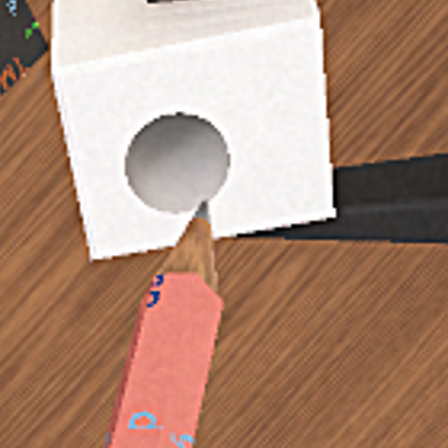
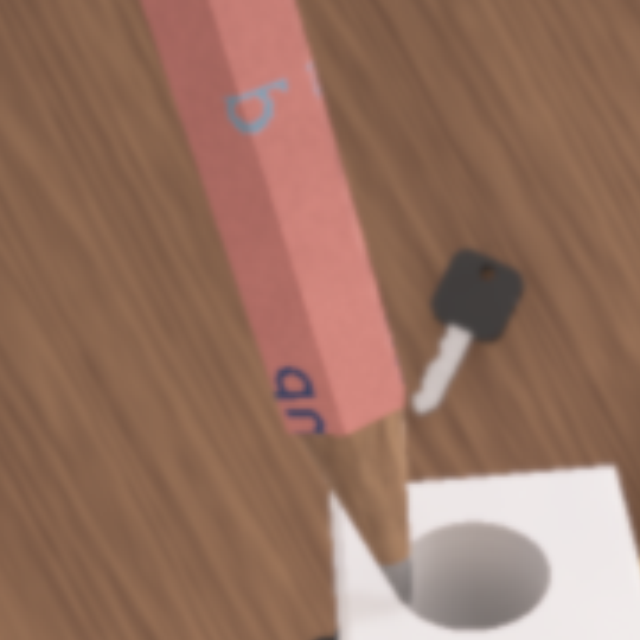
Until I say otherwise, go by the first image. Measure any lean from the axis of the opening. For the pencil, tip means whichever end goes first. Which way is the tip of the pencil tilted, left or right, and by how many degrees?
Right, 14 degrees
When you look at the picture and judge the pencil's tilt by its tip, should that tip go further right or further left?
The tip should go further left.
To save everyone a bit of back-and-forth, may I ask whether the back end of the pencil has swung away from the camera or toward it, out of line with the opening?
Away
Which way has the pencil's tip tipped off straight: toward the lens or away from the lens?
Toward the lens, by 11°.
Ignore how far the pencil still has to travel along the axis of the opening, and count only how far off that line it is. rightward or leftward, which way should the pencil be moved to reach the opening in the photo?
leftward
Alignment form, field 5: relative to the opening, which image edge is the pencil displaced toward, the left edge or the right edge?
Right edge
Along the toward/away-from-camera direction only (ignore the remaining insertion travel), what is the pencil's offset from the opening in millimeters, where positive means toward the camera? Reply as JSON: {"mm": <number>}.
{"mm": -5.8}
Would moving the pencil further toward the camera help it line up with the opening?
Yes
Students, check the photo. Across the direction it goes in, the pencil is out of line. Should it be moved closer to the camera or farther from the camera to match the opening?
Closer
